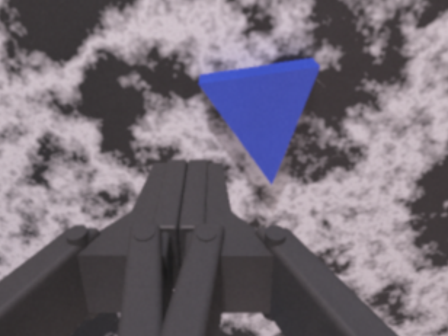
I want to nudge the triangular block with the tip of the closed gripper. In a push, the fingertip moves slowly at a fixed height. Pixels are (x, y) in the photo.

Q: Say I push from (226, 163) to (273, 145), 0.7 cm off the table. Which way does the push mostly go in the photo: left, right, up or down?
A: right

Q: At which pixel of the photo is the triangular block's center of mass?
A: (261, 109)

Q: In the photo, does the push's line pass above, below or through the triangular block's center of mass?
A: Below it

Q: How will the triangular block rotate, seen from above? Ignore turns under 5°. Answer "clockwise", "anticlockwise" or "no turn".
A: anticlockwise
